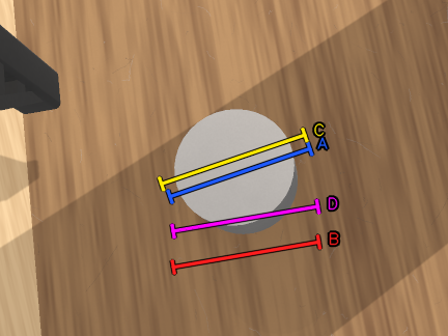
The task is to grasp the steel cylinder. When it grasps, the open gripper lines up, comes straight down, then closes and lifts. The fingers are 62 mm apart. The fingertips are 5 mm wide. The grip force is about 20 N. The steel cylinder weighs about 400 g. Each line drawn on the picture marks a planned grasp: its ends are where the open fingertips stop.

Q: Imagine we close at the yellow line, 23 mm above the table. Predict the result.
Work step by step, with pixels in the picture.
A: Open fingertips: [161, 183] and [304, 134]
Way in: clear.
The fingers overlap it by 5 mm from their tips.
Width at the pads: 47 mm
Once gripped, the pads press on it about 5° from head-on.
Weight: about 400 g
Center of mass: [239, 174], 4 mm horizontally from the middle of where it's gripped
The pads can hold that.
Answer: It's held firmly, and lifts cleanly.
